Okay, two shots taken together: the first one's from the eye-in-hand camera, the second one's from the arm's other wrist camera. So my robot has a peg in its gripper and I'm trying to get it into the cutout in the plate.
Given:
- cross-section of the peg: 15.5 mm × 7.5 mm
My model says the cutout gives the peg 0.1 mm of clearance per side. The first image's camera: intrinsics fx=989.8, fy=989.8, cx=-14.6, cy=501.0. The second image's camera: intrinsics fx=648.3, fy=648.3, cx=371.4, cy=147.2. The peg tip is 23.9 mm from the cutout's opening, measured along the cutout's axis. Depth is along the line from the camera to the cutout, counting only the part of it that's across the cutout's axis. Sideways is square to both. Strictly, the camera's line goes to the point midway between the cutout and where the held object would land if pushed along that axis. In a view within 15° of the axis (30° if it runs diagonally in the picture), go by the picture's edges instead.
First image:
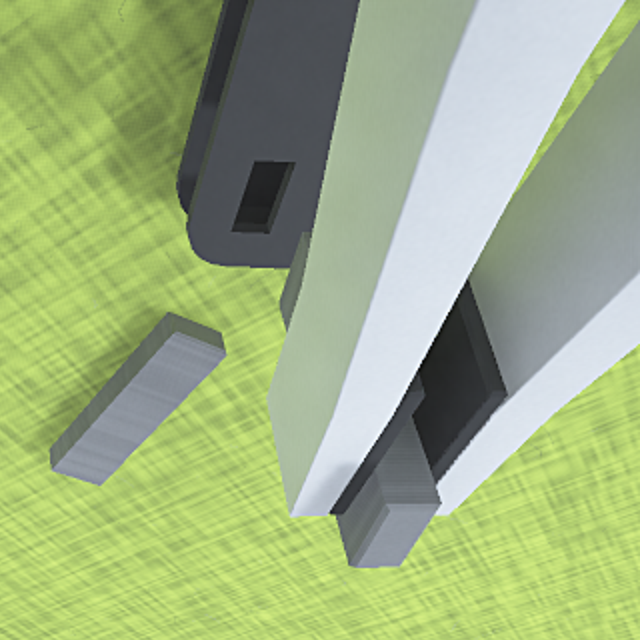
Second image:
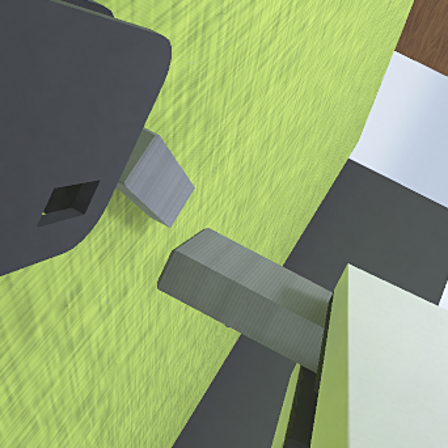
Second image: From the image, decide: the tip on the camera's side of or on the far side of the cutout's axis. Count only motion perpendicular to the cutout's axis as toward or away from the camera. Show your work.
The second image: tip at (180, 254), cutout at (70, 202)
The first image: tip at (311, 266), cutout at (262, 198)
Let g be the gap along the axis, d the offset away from the second image's camera, and s the offset downward in the second image
s ≈ -0.9 mm
In the second image it looks 20.1 mm out along the axis: 0.92 g + 0.4 d = 20.1
In the first image it looks 4.0 mm across the axis (right is positive): -0.78 d - 0.62 s = 4.0
Solving: g = 23.8 mm, d = -4.4 mm
So: camera's side
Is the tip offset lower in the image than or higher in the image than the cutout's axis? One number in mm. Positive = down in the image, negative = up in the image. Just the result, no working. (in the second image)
-0.9
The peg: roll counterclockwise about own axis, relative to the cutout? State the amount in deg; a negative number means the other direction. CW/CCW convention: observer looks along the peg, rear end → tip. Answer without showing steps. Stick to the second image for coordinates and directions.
4
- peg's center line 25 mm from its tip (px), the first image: (344, 375)
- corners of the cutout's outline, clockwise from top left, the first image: (254, 160), (296, 162), (269, 233), (230, 232)
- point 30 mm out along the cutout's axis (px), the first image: (298, 307)
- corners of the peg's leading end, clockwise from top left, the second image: (171, 250), (202, 229), (188, 257), (156, 282)
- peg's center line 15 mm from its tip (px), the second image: (256, 294)
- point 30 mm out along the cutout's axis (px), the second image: (212, 277)
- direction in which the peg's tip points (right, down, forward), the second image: [-0.89, -0.46, 0.03]
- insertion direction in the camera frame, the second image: [-0.89, -0.45, 0.06]
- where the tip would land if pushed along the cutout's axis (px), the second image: (63, 193)
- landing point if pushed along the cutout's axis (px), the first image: (281, 181)
